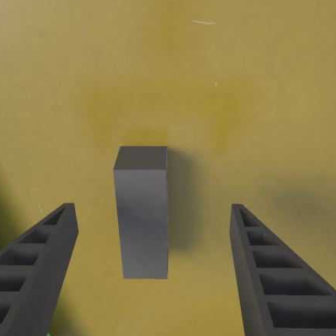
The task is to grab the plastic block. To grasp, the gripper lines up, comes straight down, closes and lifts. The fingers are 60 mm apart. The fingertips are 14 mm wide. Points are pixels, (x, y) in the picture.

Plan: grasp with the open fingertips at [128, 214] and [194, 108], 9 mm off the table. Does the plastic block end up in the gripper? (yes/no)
no
